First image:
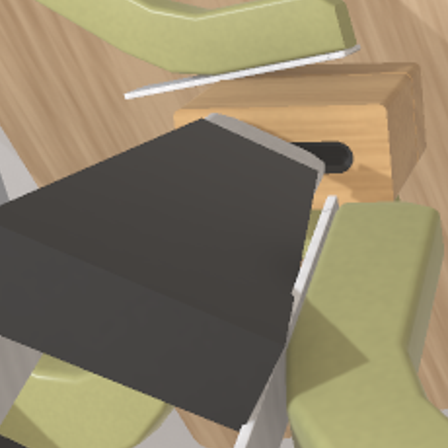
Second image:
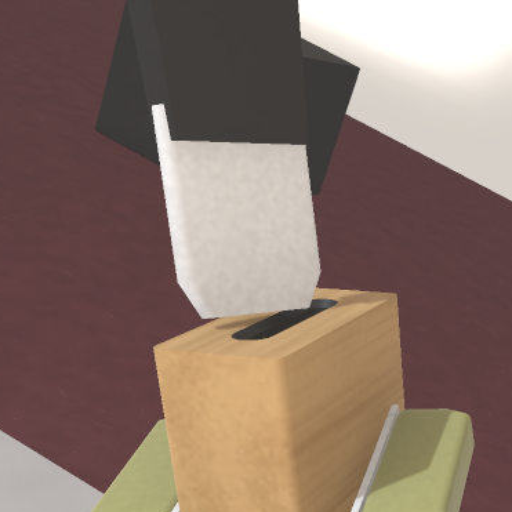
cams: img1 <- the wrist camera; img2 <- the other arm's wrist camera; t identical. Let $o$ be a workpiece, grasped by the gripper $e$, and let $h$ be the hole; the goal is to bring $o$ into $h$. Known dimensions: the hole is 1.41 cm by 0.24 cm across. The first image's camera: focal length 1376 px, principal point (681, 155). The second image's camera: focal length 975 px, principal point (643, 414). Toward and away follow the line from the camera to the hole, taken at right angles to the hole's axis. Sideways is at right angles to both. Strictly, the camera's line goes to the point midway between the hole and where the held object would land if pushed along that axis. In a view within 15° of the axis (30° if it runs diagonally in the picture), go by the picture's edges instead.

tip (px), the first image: (269, 141)
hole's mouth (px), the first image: (284, 158)
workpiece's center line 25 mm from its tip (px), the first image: (239, 177)
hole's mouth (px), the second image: (287, 318)
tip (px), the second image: (257, 312)
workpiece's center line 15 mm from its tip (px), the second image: (235, 148)
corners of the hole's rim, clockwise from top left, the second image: (235, 336), (312, 300), (333, 301), (259, 338)
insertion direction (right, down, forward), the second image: [-0.02, 0.94, 0.35]
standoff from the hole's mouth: 0.7 mm
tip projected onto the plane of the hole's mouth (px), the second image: (258, 319)
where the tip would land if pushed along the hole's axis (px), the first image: (271, 140)

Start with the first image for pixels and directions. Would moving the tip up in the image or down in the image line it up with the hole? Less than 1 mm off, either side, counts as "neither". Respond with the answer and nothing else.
down

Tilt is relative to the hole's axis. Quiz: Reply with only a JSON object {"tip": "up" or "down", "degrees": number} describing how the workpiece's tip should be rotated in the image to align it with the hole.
{"tip": "up", "degrees": 6.9}

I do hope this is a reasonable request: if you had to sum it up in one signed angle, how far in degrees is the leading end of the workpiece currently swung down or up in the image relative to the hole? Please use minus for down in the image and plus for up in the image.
-6.9°

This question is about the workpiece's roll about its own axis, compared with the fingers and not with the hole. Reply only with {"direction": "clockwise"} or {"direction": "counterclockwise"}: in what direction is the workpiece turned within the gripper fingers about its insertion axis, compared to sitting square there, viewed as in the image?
{"direction": "clockwise"}

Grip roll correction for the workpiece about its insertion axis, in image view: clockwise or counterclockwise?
counterclockwise

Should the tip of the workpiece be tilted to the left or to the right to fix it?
The tip should be tilted to the right.

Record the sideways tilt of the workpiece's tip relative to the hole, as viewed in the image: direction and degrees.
Left, 9.1°

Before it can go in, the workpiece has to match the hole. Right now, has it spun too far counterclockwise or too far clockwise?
clockwise

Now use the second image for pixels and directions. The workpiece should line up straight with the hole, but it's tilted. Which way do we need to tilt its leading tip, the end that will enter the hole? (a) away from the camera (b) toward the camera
a

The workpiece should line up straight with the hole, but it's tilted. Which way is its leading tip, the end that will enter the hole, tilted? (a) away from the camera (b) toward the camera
b
